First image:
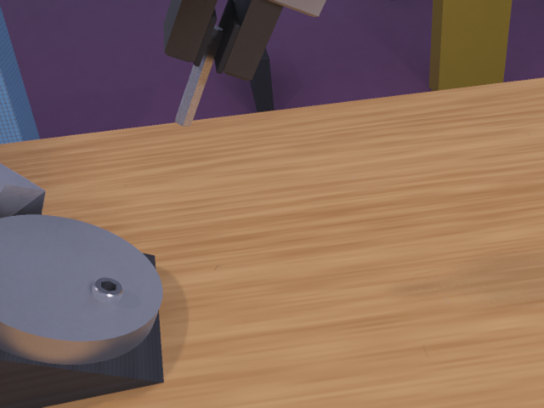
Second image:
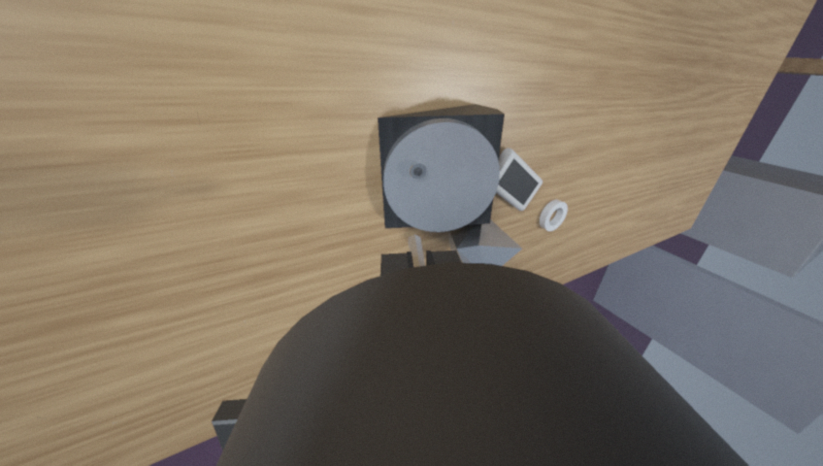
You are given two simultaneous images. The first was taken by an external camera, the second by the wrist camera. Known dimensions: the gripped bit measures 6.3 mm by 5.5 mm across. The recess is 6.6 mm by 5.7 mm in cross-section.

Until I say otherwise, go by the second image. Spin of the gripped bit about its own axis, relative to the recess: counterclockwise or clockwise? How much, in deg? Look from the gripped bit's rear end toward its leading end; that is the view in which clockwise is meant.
clockwise, 5.3 degrees
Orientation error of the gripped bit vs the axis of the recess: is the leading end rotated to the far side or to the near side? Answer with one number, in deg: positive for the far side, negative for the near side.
0.0
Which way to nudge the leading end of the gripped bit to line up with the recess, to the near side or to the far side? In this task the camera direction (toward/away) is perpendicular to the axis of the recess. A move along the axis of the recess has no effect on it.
near side
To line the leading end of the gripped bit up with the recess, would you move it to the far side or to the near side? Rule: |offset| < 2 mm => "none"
near side
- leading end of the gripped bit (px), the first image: (182, 123)
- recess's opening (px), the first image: (108, 286)
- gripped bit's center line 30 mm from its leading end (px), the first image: (210, 42)
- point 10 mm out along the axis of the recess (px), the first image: (115, 264)
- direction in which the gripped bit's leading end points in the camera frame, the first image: [-0.36, 0.84, 0.41]
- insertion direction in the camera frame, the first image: [-0.36, 0.84, 0.41]
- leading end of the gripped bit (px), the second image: (414, 239)
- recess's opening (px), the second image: (418, 171)
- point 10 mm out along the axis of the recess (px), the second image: (419, 177)
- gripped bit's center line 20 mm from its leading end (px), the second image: (417, 265)
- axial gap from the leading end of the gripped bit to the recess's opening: 68.0 mm
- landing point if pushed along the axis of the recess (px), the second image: (406, 182)
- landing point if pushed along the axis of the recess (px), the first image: (129, 278)
